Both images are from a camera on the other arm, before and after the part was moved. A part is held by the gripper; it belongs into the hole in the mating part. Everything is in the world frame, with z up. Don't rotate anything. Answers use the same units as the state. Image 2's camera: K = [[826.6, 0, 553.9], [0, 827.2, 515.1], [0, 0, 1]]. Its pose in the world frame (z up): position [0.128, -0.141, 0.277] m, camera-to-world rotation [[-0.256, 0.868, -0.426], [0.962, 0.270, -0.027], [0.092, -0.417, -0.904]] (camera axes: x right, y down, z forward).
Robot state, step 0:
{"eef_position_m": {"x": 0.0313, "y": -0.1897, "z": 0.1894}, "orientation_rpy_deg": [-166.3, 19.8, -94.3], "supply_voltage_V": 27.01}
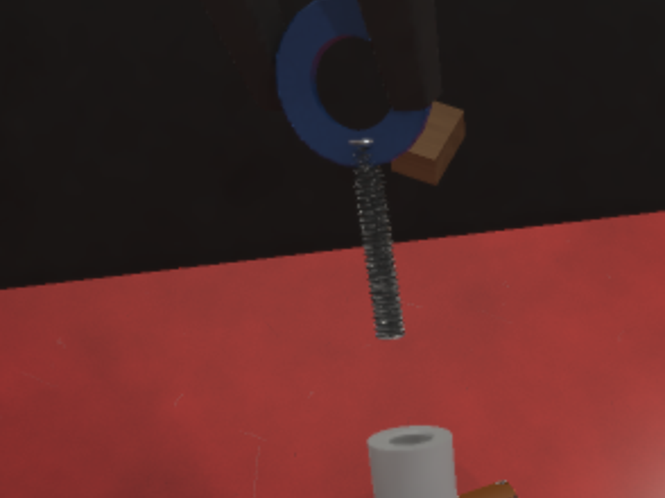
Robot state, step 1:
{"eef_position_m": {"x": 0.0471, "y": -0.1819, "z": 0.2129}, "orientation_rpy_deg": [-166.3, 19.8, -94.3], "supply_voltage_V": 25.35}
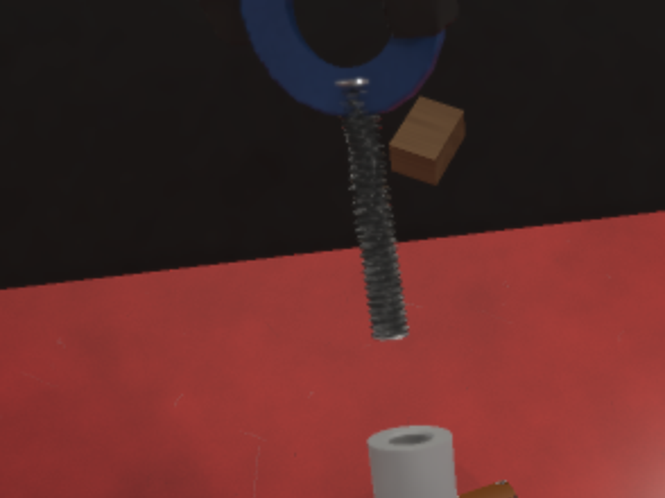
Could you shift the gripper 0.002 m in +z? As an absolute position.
{"x": 0.0471, "y": -0.1819, "z": 0.2149}
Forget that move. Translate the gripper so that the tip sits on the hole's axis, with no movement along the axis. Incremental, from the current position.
{"x": 0.0043, "y": 0.0031, "z": 0.0048}
